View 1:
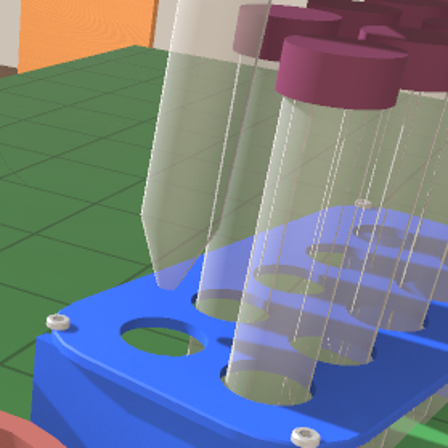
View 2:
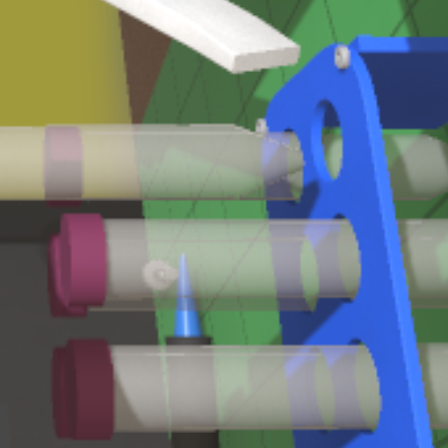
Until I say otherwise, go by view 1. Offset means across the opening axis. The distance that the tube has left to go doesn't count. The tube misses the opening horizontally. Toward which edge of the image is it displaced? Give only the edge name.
left

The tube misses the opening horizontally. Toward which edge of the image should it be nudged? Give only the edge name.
right

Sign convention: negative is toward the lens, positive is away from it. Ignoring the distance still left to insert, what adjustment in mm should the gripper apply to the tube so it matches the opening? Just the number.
-6.4

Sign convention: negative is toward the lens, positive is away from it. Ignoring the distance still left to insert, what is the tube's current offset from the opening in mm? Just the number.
6.4

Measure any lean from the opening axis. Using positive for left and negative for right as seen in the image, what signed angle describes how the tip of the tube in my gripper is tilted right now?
2.5°

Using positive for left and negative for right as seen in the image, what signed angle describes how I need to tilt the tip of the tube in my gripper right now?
-2.5°

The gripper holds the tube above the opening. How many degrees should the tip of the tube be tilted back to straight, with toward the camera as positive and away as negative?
+2.0°

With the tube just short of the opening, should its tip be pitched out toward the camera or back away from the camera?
Out toward the camera

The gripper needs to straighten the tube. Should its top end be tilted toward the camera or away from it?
away
